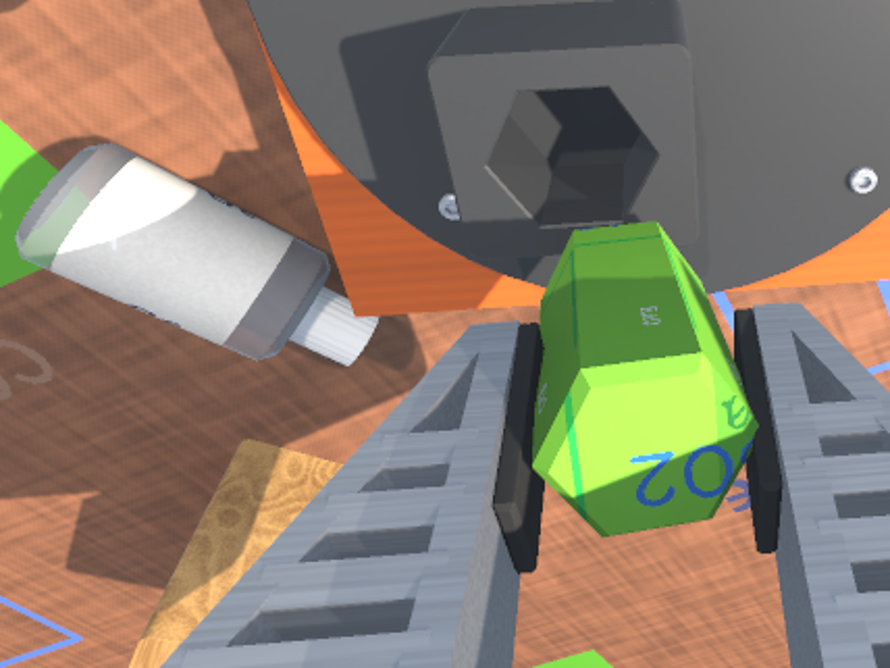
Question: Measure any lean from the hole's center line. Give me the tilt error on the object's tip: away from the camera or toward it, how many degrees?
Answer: Away from the camera, 11°
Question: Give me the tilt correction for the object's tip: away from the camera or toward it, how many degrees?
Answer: Toward the camera, 11°
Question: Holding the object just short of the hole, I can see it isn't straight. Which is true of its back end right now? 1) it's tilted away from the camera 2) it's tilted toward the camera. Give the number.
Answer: 2
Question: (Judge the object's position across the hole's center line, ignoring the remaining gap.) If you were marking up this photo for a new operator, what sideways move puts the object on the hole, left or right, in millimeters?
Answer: Left, 7.4 mm
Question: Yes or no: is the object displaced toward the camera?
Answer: No
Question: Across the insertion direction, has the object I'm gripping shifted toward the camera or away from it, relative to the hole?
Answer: It has shifted away from the camera.
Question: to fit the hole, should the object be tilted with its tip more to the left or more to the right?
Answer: right
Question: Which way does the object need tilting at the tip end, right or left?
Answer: Right
